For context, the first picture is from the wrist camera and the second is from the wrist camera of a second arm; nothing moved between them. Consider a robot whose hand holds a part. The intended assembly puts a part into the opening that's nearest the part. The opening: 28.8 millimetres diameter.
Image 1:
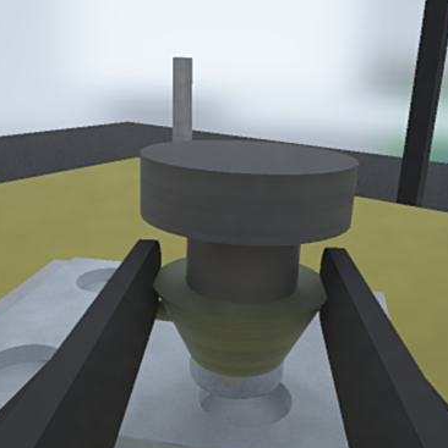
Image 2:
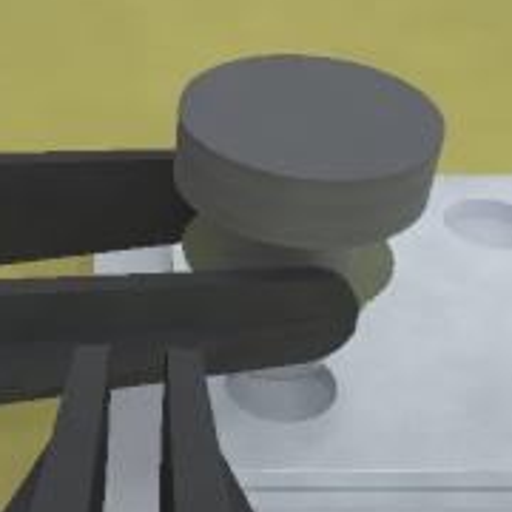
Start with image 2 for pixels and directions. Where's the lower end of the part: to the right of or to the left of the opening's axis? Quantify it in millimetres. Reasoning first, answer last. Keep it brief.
Tip at [271, 346], opening at [280, 383]
Gap along the axis ≈ 10.0 mm
Pushed straight in, it lands at [267, 376]
Its miss has a component of 13.8 px to the left
Scale that way ≈ 3.94 px/mm
Offset = 13.8 / 3.94 = 3.5 mm
Answer: Left, 3.5 mm

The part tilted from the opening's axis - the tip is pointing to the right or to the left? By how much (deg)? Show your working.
Tip at [271, 346]
50 mm back along its center line: [299, 174]
If it were straight, that would be at [292, 173]
The difference has a component of 7.2 px to the right
At about 4.59 px/mm, that's 7.2 / 4.59 = 1.6 mm
Its top leans asin(1.6 / 50) = 2° that way, so its tip points to the left
Answer: Left, 2 degrees

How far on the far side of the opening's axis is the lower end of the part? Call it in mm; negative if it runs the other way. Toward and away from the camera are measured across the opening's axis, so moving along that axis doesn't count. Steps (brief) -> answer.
Image 2: tip at [271, 346], opening at [280, 383]
Image 1: tip at [235, 373], opening at [245, 397]
Let g be the gap along the axis, d the offset away from image 2's camera, and s the offset to the right in image 2
s ≈ -3.5 mm
In image 2 it looks 8.9 mm out along the axis: 0.75 g + 0.66 d + 0.01 s = 8.9
In image 1 it looks -3.2 mm across the axis (right is positive): -0.95 d + 0.3 s = -3.2
Solving: g = 9.9 mm, d = 2.3 mm
Answer: 2.3

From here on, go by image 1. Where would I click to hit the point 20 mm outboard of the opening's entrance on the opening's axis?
[248, 339]

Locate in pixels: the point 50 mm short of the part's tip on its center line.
[245, 210]

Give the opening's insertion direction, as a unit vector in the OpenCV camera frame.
[-0.03, 0.94, 0.34]

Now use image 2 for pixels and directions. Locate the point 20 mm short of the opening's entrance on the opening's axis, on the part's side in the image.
[288, 322]

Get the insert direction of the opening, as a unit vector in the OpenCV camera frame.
[0.01, 0.76, 0.64]

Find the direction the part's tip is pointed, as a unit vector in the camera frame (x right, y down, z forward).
[-0.02, 0.76, 0.65]

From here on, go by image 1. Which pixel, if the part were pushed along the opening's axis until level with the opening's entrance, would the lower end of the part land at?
[234, 401]

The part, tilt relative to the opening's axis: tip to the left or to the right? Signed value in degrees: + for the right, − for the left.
-1

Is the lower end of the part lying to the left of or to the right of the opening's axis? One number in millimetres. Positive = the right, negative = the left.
-3.2

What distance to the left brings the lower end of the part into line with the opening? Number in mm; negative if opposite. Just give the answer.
-3.2
